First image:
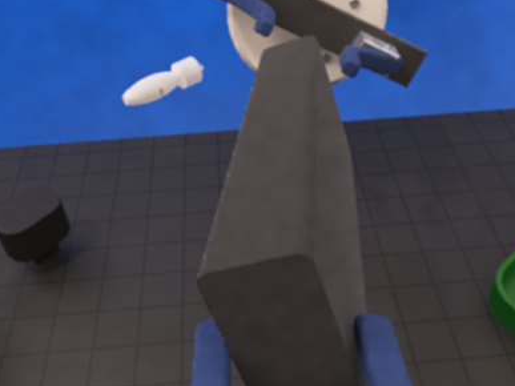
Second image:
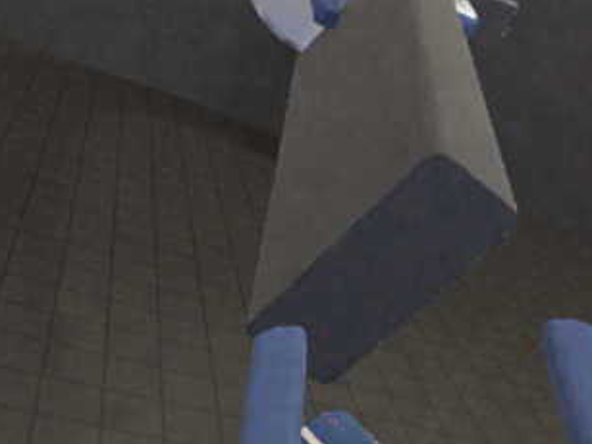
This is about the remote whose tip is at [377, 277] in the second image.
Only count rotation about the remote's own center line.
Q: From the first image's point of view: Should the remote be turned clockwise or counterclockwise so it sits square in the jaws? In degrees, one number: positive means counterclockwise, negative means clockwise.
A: -18

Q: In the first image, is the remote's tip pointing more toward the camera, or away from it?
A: away

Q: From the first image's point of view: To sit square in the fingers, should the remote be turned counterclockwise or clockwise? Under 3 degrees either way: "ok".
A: clockwise

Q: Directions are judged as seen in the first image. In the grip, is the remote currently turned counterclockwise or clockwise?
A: counterclockwise

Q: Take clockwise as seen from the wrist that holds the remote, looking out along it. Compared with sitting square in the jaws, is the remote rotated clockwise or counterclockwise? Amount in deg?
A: counterclockwise, 18 degrees
